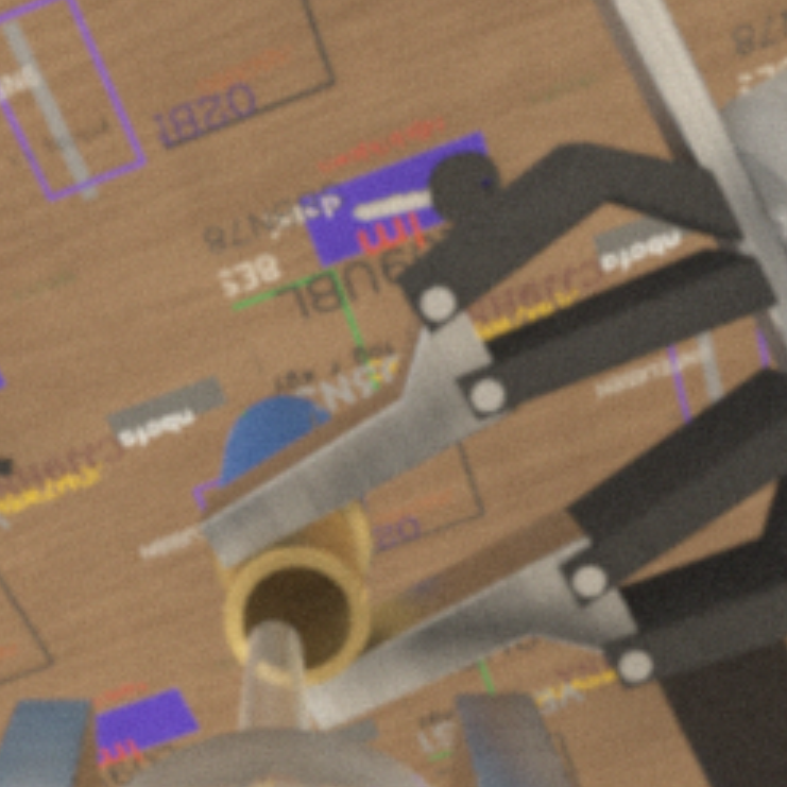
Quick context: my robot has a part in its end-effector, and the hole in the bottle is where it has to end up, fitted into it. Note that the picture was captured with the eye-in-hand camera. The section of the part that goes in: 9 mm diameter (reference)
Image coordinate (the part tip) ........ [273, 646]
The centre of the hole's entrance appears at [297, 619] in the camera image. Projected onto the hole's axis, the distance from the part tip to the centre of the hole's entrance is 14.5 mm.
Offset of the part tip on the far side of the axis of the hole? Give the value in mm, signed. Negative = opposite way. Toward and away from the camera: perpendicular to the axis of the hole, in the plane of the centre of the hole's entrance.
-1
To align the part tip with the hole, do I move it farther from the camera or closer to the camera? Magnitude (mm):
Farther, 1 mm
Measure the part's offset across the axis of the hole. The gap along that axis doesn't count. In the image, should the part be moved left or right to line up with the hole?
Right
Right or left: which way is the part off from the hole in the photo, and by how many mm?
Left, 3 mm
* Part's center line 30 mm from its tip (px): [274, 740]
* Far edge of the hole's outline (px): [299, 672]
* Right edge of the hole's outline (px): [352, 617]
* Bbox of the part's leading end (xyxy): [247, 621, 300, 671]
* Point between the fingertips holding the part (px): [275, 772]
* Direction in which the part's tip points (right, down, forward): [-0.01, -0.18, 0.98]
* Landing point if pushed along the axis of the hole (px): [273, 611]
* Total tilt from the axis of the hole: 0.0 degrees
